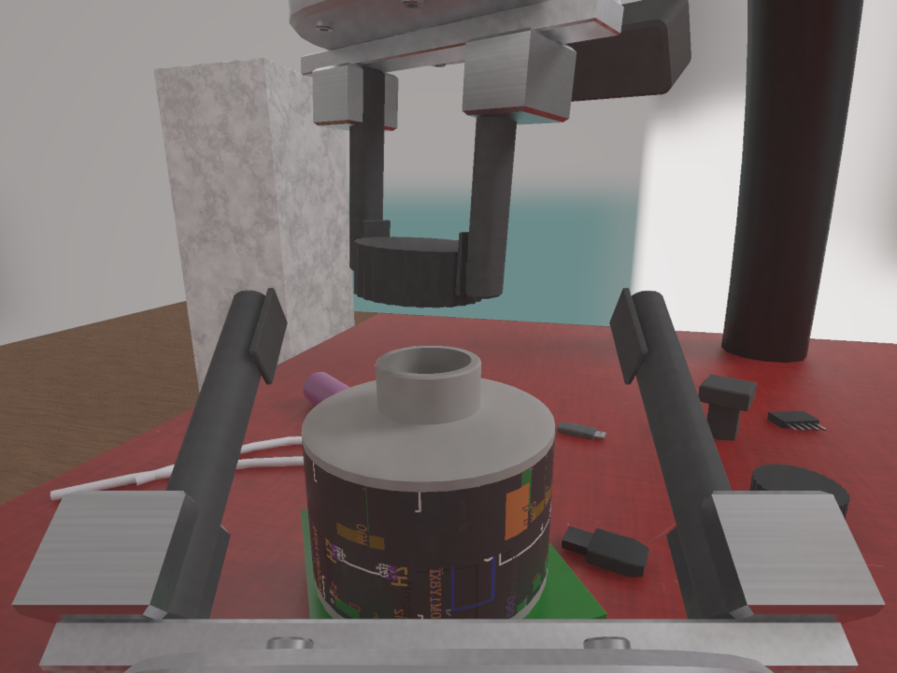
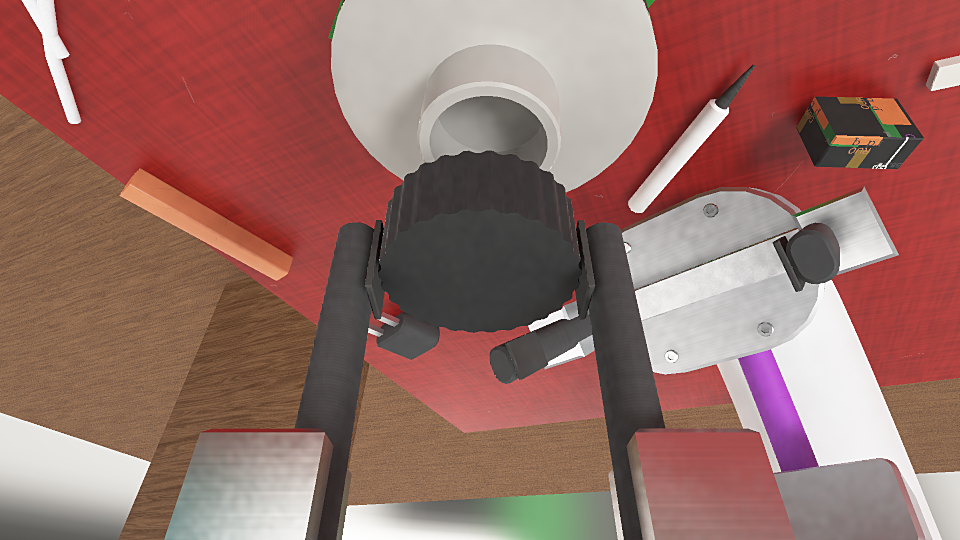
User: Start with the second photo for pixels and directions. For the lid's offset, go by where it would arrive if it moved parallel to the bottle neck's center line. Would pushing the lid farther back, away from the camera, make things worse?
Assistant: Yes

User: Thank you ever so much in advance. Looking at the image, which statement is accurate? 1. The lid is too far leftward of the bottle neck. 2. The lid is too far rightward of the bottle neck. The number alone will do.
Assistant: 1

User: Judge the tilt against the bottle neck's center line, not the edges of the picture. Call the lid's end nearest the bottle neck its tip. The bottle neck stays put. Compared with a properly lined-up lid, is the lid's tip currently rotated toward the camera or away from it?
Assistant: The tip is rotated 2° away from the camera.

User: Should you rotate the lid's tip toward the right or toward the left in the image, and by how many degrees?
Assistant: Toward the right, 3°

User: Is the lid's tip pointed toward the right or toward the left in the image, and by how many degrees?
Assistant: Toward the left, 3°
